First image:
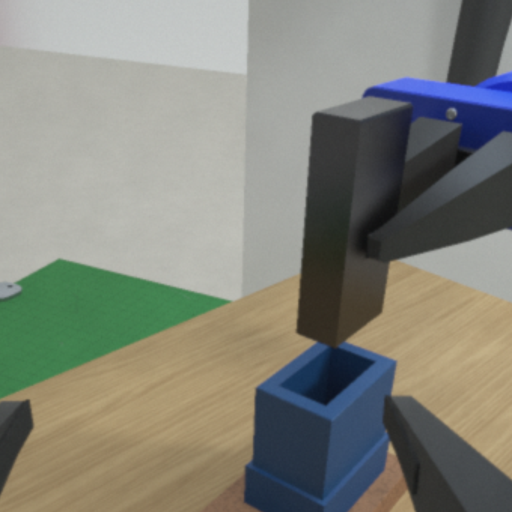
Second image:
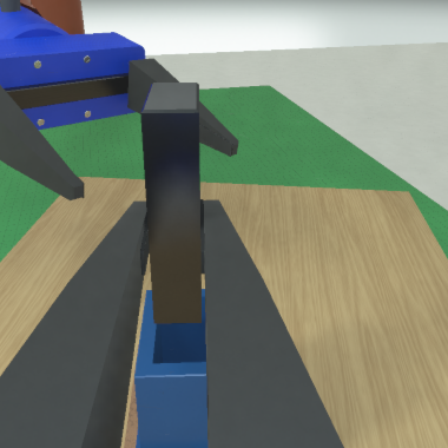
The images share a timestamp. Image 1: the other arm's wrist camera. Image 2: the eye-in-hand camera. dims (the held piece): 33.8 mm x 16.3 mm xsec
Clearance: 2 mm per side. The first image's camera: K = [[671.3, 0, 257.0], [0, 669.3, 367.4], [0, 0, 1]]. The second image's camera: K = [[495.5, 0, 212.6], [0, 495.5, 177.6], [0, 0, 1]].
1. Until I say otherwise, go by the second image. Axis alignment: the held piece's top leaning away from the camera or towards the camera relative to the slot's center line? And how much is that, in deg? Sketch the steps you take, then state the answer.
If it were straight, the held piece would be seen about 53° from end-on
It's seen about 53° from end-on
Its top leans 53 - 53 = 0°
Answer: 0 degrees

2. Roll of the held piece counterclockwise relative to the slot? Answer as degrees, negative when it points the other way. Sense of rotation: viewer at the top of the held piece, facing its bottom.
-1

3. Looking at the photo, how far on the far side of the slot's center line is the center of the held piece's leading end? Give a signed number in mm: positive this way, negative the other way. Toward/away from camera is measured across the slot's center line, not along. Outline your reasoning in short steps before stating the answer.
The second image: bottom at (179, 294), slot at (181, 327)
The first image: bottom at (340, 324), slot at (328, 373)
Let g be the gap along the axis, d the offset away from the second image's camera, and s the offset to the right in the second image
s ≈ -0.4 mm
In the second image it looks 11.7 mm out along the axis: 0.76 g + 0.65 d = 11.7
In the first image it looks 18.1 mm out along the axis: 0.84 g - 0.49 d + 0.23 s = 18.1
Solving: g = 19.1 mm, d = -4.4 mm
Answer: -4.4
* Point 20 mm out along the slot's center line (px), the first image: (333, 326)
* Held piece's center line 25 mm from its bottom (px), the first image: (347, 261)
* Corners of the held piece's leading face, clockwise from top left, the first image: (299, 334), (345, 303), (379, 314), (334, 348)
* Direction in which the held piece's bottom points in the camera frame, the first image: [-0.03, 0.84, 0.54]
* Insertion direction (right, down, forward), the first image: [-0.03, 0.84, 0.54]
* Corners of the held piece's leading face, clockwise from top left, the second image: (162, 269), (199, 268), (199, 323), (156, 323)
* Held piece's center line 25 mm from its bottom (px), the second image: (177, 236)
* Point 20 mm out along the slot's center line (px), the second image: (180, 285)
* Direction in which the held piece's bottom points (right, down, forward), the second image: [0.00, 0.91, 0.41]
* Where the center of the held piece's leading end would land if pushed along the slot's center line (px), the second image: (181, 334)
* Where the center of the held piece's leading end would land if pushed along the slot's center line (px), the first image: (335, 368)
